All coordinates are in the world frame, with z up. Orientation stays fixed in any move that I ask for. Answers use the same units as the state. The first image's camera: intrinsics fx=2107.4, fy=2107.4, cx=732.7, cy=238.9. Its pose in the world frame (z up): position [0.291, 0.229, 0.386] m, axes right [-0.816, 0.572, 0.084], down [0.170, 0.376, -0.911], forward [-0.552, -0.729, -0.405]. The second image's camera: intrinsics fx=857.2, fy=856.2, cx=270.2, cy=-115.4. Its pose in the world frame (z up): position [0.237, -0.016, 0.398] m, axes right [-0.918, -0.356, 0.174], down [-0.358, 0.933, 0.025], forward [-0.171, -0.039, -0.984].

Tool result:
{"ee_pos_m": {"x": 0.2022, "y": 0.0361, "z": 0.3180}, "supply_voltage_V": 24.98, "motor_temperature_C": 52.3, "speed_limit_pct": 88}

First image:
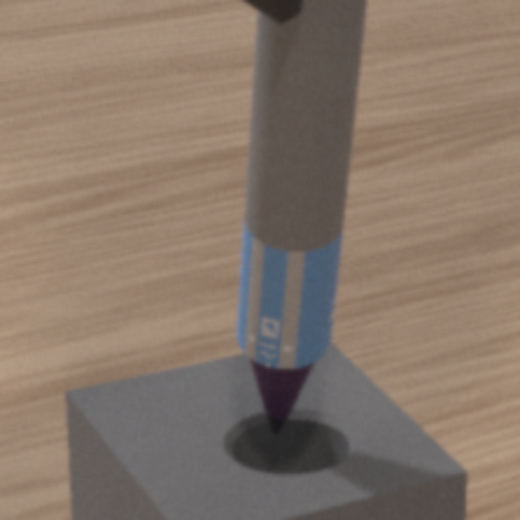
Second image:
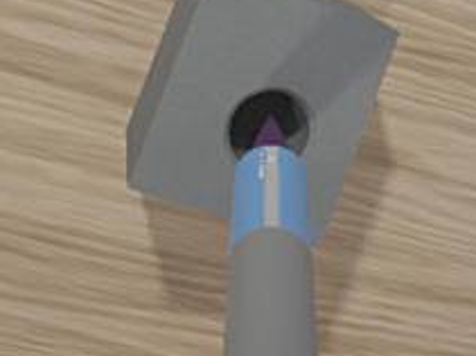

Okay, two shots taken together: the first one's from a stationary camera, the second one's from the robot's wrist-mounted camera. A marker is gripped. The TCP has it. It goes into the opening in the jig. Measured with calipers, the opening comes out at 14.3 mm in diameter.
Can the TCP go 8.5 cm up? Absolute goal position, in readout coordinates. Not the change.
{"x": 0.2022, "y": 0.0361, "z": 0.4030}
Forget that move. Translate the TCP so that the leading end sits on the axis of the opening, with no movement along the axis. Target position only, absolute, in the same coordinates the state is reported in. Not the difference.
{"x": 0.2013, "y": 0.0385, "z": 0.3180}
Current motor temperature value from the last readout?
52.3 C
